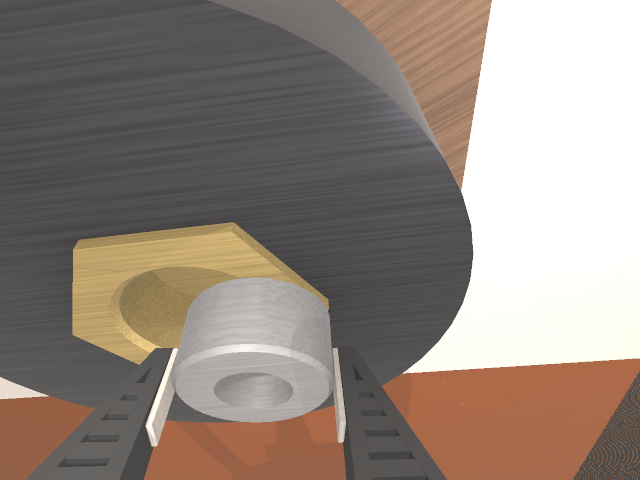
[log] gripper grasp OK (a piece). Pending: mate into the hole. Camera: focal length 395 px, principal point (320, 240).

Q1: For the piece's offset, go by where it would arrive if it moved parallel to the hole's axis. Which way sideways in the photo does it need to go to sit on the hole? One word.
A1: left
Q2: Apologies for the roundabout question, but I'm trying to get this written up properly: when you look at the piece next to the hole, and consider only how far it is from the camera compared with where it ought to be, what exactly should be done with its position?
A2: Move it farther from the camera
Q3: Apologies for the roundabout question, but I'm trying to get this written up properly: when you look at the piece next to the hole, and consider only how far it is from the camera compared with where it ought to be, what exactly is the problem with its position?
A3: It's too close to the camera
